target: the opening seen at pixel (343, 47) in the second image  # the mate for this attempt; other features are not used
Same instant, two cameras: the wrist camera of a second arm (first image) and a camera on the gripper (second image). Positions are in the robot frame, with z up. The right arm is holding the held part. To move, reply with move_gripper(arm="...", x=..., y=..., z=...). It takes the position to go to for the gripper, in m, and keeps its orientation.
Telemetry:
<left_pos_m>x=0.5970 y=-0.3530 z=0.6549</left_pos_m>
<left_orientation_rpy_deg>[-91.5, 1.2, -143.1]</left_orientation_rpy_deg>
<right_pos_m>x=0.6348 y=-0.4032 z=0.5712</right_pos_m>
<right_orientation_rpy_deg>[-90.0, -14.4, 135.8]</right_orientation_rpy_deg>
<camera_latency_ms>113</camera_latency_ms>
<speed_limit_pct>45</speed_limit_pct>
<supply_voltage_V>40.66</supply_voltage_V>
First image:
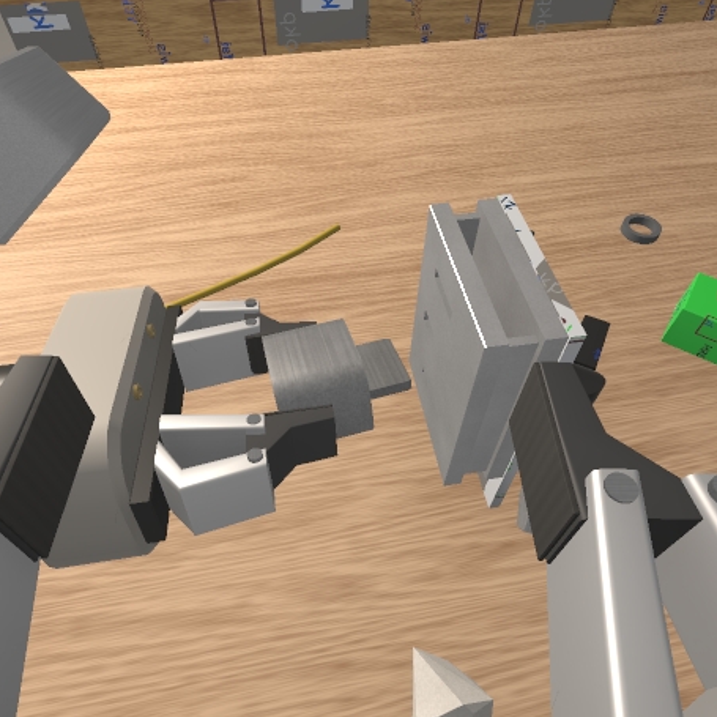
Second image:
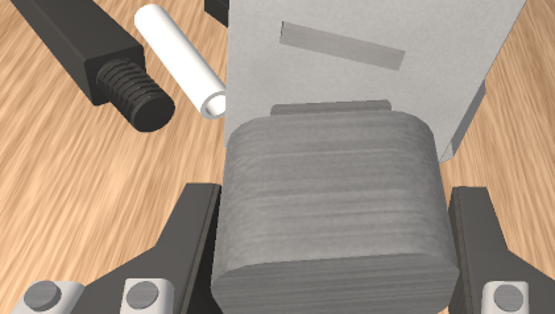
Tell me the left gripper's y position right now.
-0.3530 m
